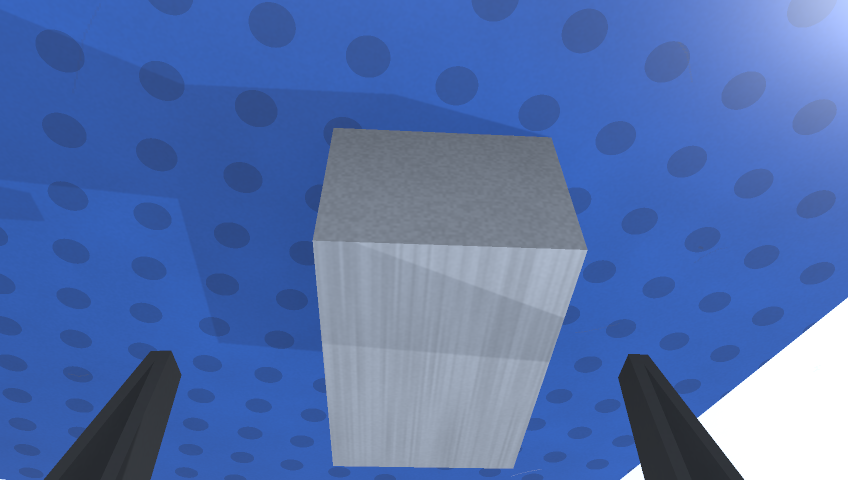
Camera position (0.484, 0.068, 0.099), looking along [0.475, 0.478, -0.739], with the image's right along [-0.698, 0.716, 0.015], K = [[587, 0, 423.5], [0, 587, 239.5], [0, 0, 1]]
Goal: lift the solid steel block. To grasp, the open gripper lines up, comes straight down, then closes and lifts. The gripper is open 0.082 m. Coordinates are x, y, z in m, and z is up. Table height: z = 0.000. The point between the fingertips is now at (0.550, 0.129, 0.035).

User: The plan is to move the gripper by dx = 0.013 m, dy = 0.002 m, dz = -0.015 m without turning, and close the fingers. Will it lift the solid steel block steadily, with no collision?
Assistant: Yes

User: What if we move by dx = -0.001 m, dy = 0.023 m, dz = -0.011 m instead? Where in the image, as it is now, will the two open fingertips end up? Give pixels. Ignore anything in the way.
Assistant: (294, 362) and (673, 364)

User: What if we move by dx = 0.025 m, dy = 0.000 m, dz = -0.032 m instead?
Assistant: (163, 300) and (500, 303)

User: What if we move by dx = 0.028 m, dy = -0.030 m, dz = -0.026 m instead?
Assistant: (14, 261) and (403, 265)

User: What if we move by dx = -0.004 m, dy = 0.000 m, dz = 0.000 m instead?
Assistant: (188, 353) and (642, 356)
